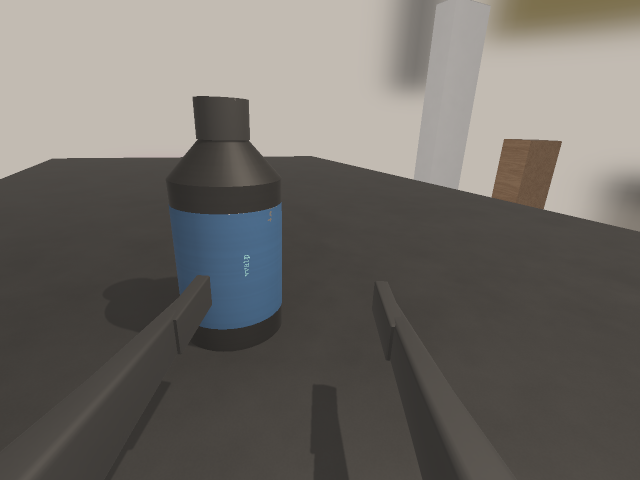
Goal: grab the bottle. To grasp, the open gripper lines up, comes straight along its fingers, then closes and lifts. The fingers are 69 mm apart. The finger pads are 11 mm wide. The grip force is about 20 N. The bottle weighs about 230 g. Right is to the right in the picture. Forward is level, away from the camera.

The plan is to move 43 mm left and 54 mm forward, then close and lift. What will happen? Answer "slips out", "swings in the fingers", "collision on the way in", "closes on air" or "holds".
holds

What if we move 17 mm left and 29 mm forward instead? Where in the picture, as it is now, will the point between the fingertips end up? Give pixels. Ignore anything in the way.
(264, 264)

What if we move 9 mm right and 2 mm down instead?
(313, 298)
